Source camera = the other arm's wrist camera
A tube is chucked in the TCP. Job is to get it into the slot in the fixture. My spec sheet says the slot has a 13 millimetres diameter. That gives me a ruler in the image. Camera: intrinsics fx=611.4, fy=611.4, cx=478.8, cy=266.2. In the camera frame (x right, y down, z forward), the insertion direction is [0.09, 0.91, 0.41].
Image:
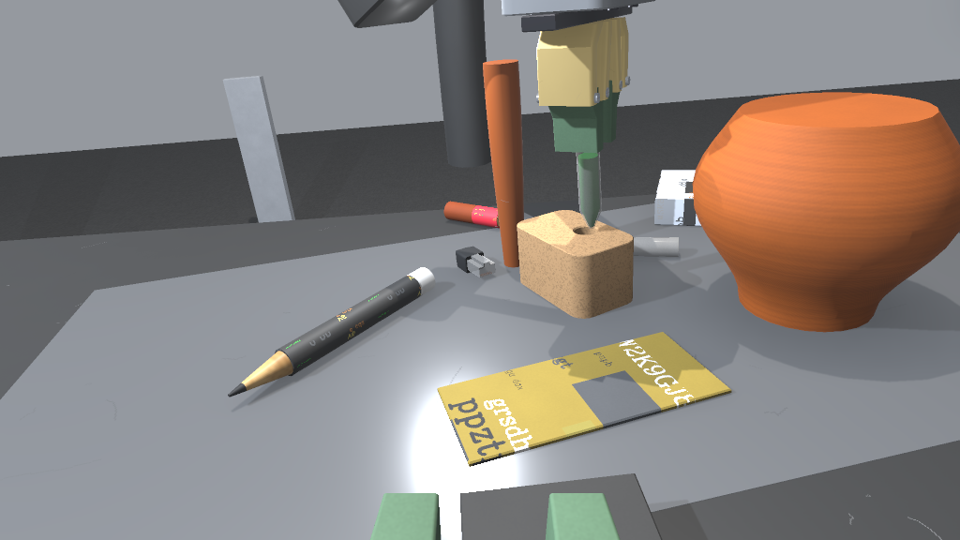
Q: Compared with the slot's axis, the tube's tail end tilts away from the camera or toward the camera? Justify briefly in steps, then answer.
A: If it were straight, the tube would be seen about 69° from end-on
It's seen about 64° from end-on
Its tail end leans 69 - 64 = 5° toward the camera, so its tip points away from the camera
So: toward

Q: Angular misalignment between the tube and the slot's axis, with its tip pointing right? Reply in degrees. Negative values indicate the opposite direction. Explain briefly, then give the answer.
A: Tip at (591, 227)
30 mm back along its center line: (589, 176)
If it were straight, that would be at (590, 174)
The difference has a component of 1.9 px left
At about 1.93 px/mm, that's 1.9 / 1.93 = 1.0 mm
Its tail end leans asin(1.0 / 30) = 2° that way, so its tip points right
So: 2

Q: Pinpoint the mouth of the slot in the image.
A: (585, 230)

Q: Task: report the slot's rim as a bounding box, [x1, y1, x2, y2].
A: [573, 225, 597, 234]

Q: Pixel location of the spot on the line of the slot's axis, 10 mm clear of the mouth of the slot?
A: (585, 213)

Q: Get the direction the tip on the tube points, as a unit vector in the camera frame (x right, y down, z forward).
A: [0.13, 0.87, 0.48]

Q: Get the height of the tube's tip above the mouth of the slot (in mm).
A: 2.4 mm

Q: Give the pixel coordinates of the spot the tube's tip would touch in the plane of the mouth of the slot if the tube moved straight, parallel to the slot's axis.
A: (591, 231)
